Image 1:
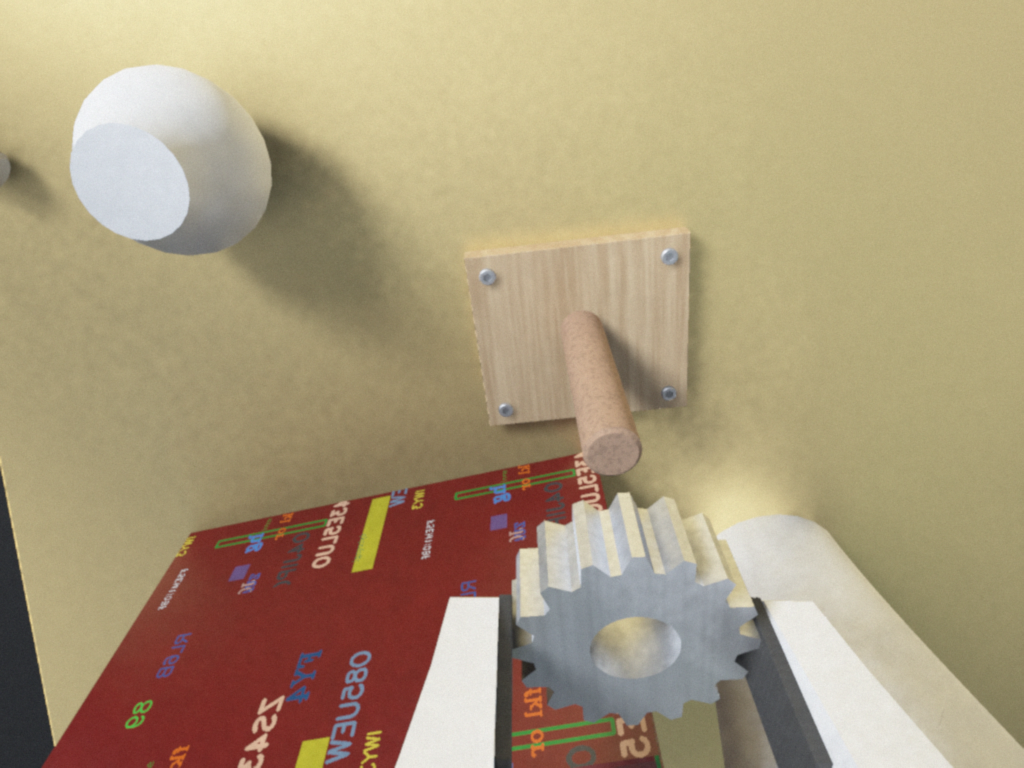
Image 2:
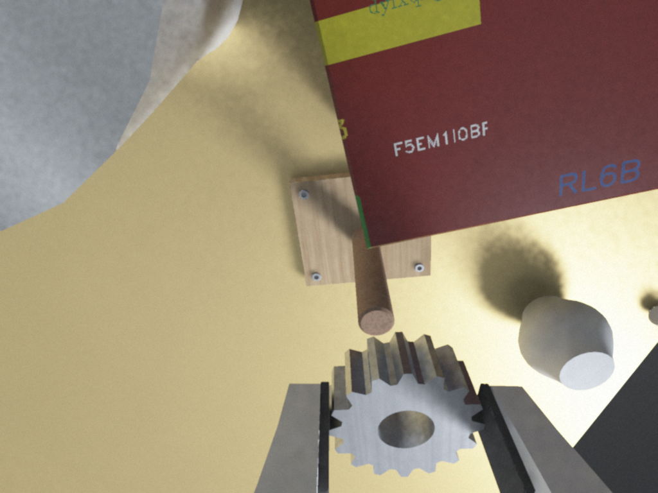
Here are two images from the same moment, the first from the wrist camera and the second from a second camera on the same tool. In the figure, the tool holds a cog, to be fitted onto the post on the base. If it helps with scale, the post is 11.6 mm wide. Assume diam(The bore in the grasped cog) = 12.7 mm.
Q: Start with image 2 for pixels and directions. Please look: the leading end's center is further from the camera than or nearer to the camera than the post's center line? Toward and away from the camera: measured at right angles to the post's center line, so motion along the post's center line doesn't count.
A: Nearer

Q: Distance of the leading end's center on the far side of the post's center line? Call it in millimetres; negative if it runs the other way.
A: -3.2

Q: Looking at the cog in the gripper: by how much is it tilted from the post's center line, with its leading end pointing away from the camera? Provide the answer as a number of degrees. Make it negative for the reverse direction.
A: 0

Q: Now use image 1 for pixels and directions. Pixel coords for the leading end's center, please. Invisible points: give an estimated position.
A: (621, 579)

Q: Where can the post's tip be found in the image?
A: (613, 454)

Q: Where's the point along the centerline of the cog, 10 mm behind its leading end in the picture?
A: (631, 632)

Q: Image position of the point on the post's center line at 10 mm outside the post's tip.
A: (621, 486)

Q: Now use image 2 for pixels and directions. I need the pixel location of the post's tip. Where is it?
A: (376, 323)

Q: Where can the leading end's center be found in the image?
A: (397, 385)

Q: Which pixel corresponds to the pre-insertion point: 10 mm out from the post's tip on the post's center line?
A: (379, 345)

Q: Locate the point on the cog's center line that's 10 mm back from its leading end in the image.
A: (404, 419)

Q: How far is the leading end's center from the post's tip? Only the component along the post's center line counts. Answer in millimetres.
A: 28.5 mm

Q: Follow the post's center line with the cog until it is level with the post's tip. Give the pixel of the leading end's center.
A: (385, 313)

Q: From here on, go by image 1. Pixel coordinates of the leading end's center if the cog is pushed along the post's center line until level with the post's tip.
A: (598, 470)

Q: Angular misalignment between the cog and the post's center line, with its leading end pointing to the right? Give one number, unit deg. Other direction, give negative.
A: 1
